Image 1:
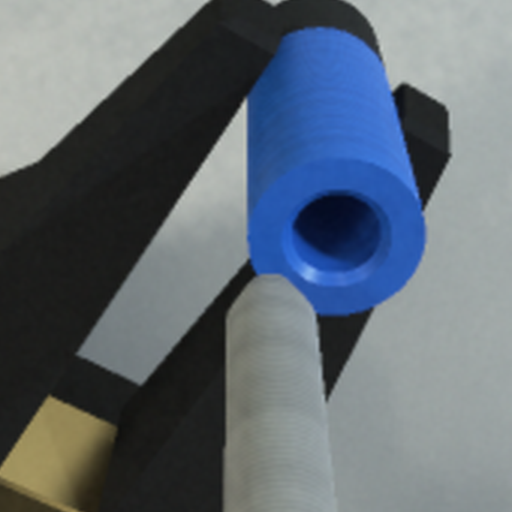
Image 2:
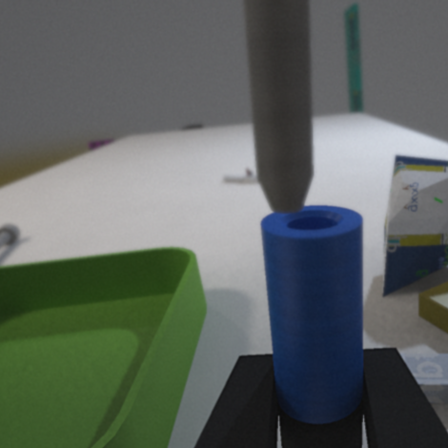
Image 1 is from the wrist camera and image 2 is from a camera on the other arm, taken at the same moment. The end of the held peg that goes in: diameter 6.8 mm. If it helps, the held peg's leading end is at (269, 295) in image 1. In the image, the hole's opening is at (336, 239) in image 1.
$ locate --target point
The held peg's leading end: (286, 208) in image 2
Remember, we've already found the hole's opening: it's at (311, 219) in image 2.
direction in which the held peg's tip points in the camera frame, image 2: [0.02, 0.93, 0.38]
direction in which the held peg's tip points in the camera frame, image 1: [-0.04, -0.50, 0.86]
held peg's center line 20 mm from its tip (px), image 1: (278, 463)
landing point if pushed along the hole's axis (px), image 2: (288, 234)
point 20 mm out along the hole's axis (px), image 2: (304, 60)
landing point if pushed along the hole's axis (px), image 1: (269, 273)

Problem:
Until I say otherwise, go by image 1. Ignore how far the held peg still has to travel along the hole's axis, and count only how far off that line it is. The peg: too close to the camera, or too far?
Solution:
Too far

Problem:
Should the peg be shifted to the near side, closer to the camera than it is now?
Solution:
Yes
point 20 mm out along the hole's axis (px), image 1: (356, 386)
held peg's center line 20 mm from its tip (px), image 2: (277, 23)
